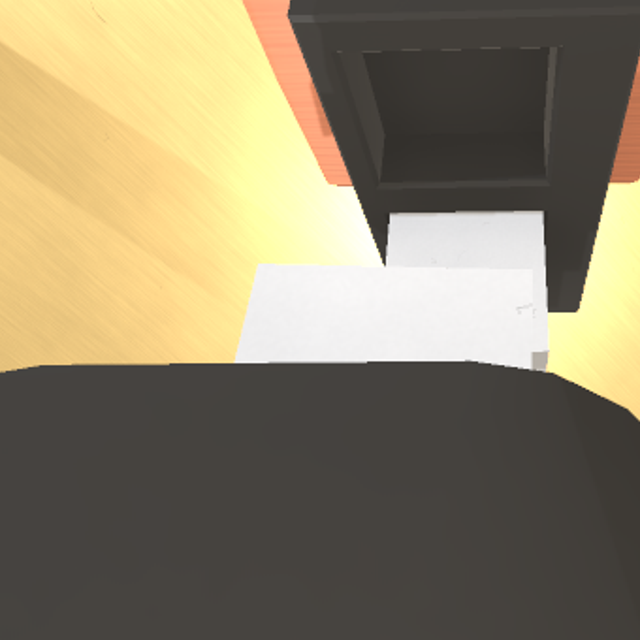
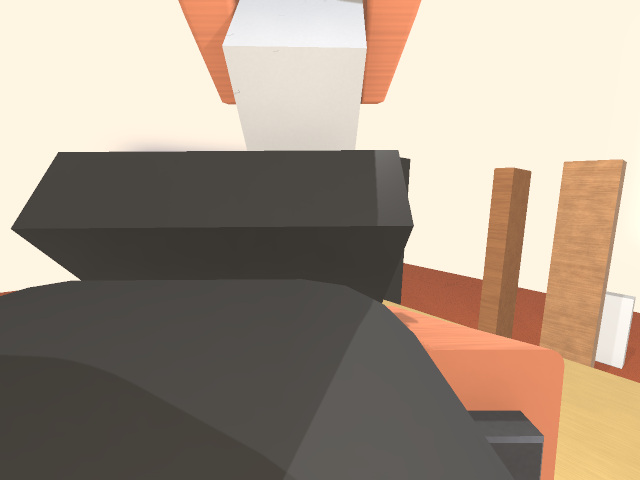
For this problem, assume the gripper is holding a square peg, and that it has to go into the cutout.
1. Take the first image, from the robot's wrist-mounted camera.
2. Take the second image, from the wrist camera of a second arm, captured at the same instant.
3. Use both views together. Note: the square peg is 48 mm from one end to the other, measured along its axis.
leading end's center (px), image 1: [413, 321]
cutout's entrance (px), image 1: [456, 128]
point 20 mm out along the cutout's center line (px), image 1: [453, 218]
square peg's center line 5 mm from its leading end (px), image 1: [410, 352]
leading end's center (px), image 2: [298, 110]
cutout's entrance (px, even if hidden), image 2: [271, 234]
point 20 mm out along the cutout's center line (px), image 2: [277, 171]
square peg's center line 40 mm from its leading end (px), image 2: [305, 40]
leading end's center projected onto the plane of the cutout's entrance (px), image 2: [293, 225]
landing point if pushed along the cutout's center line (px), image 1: [426, 116]
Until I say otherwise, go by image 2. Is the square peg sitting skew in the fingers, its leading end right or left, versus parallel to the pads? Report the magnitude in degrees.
left, 2.3 degrees
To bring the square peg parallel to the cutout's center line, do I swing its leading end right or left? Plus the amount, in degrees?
right, 2.3 degrees
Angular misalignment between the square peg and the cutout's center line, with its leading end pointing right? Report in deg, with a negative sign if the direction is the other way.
-2.3
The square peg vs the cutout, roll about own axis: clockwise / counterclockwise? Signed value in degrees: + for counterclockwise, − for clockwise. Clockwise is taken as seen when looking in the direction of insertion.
0.0
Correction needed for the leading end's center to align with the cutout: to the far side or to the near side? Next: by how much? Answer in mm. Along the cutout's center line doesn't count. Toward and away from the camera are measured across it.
far side, 4.1 mm
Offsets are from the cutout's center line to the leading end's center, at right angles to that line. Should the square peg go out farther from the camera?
Yes
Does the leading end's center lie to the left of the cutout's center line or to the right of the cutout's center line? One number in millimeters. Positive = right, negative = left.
4.7
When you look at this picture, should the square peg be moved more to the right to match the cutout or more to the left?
left
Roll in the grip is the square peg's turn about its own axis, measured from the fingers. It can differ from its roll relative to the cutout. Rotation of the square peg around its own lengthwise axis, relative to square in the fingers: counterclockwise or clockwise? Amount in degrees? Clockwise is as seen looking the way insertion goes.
0.0 degrees
